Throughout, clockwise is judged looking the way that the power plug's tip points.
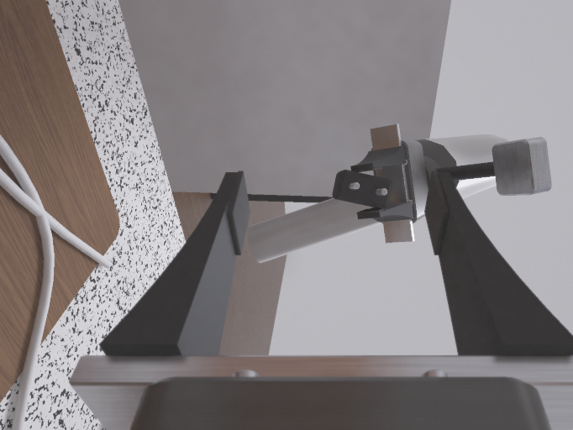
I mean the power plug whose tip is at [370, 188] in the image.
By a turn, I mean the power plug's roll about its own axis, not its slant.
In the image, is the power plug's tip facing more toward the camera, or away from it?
Toward

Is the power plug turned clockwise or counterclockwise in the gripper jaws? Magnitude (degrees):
Counterclockwise, 20.3°

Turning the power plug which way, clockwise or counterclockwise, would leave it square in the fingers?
Clockwise
